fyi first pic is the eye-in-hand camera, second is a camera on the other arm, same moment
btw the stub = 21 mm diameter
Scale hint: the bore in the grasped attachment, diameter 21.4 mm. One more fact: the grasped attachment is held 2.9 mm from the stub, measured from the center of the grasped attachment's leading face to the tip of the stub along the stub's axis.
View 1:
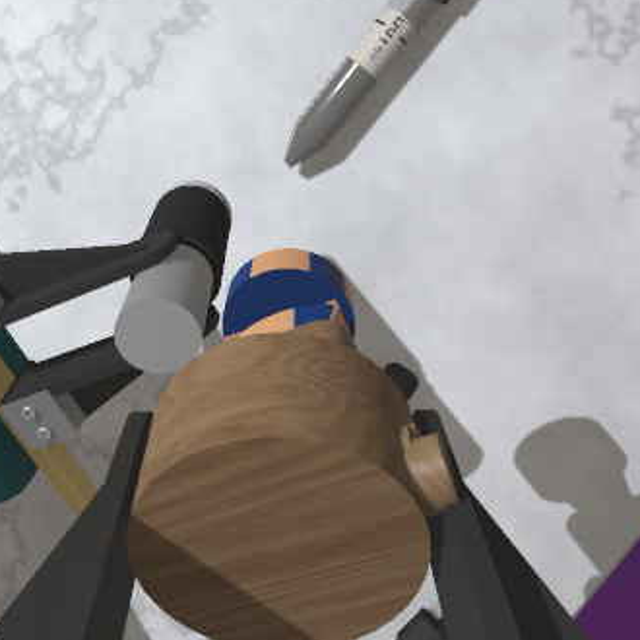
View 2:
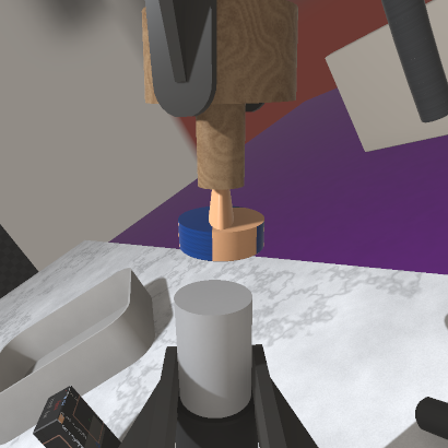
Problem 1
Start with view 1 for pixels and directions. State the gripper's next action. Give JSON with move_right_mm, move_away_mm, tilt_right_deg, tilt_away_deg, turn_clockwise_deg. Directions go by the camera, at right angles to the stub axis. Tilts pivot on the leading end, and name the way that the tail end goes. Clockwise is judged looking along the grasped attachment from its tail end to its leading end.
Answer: {"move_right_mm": -29.3, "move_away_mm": 15.4, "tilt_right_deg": 2, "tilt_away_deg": -2, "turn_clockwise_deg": 0}

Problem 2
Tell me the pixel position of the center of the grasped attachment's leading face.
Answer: (289, 304)

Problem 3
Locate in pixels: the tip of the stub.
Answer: (157, 337)

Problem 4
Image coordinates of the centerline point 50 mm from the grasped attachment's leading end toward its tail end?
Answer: (282, 458)

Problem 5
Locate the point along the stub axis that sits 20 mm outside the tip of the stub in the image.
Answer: (143, 386)

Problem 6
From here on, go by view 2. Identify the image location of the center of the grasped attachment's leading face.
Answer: (221, 244)

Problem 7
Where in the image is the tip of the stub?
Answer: (213, 295)

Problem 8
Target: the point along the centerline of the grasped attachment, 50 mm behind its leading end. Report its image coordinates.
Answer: (220, 87)

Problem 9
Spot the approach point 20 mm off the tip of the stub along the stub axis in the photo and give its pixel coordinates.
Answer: (211, 224)

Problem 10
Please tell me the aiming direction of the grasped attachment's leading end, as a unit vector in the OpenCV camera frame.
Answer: [0.02, 0.92, 0.38]

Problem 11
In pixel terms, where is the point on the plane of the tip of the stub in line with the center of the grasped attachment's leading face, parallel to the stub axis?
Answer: (221, 252)

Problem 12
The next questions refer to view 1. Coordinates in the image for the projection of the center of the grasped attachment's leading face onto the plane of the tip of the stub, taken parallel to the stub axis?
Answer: (289, 298)

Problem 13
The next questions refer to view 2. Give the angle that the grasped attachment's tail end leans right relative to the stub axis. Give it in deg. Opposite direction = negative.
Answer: 0

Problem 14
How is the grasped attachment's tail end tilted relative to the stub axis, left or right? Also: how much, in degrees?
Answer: 0°
